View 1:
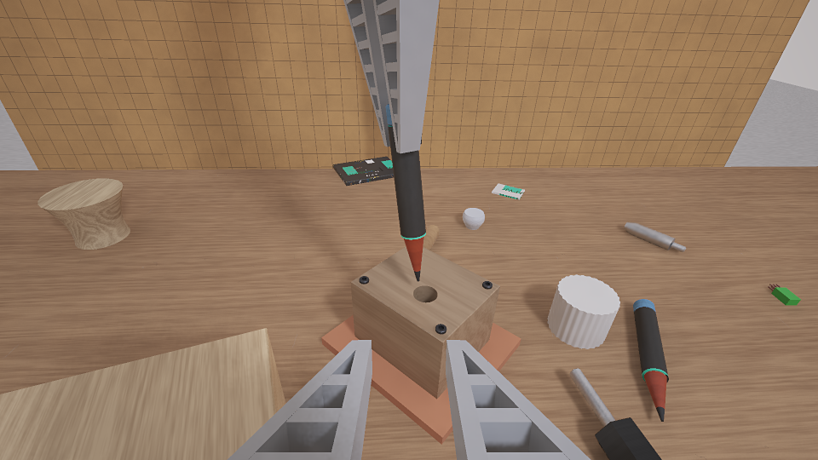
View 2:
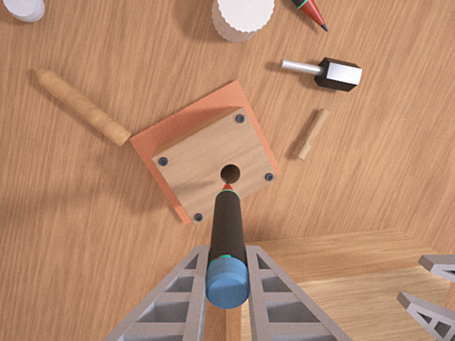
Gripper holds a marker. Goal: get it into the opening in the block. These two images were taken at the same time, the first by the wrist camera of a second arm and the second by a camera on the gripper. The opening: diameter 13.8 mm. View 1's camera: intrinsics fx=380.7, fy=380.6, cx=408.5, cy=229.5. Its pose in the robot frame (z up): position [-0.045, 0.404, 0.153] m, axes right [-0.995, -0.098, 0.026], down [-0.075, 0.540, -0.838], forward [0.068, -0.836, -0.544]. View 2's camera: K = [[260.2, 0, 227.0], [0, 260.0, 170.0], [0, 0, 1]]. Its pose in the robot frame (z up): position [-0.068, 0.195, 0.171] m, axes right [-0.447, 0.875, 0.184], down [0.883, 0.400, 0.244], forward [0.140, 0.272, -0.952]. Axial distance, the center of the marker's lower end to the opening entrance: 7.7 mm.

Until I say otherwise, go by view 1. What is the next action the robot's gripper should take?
Tilt the marker's rear end 8° right and 8° towards the camera, pivoting on its leading end. Shift the marker 4 mm right and 2 mm towards the camera. Then push it straight in.
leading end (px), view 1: (418, 280)
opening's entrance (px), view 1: (425, 293)
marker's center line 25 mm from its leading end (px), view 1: (414, 240)
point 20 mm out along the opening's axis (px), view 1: (427, 265)
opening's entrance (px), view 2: (230, 174)
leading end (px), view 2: (227, 182)
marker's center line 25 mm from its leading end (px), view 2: (227, 198)
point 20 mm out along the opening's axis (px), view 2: (237, 182)
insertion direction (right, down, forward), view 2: [-0.18, -0.24, 0.95]
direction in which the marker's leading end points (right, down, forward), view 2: [0.00, -0.31, 0.95]
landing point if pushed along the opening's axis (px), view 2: (225, 179)
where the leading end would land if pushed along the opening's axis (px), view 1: (417, 291)

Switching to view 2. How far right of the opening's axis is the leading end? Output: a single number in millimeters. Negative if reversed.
-3

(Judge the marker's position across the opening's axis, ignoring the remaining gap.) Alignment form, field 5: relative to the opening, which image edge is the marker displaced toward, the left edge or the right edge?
Left edge

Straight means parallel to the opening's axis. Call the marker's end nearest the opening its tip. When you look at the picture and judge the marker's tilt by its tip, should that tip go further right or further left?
The tip should go further left.

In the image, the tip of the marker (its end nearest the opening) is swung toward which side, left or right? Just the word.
right
